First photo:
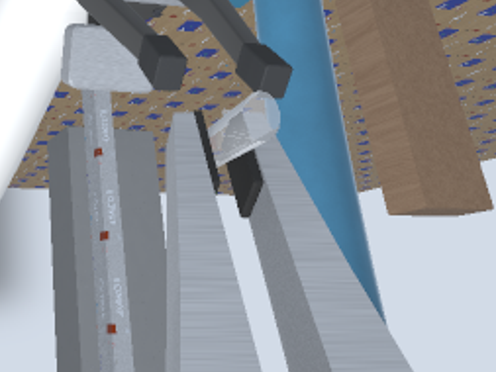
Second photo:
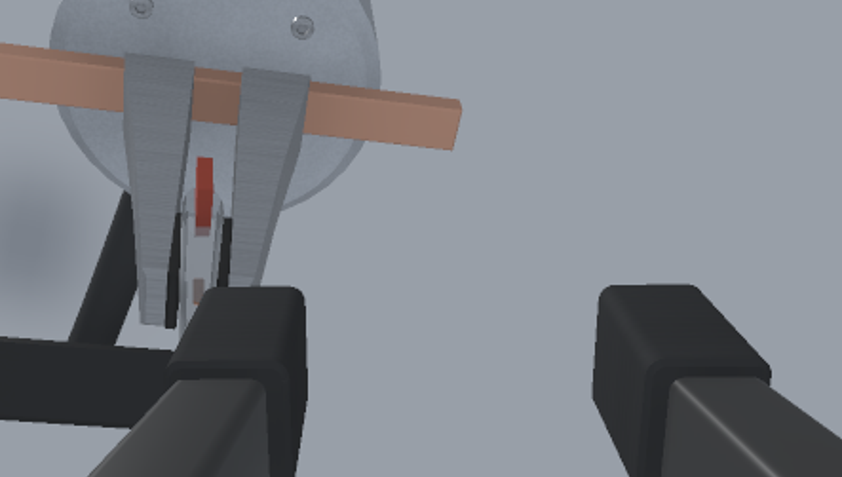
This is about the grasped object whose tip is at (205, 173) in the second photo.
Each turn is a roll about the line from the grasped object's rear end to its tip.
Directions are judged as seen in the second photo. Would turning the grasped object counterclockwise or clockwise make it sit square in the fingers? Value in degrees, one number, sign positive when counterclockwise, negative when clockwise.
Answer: -6

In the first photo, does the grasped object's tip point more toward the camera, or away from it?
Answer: away

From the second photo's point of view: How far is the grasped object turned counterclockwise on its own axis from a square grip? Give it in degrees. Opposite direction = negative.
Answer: 6
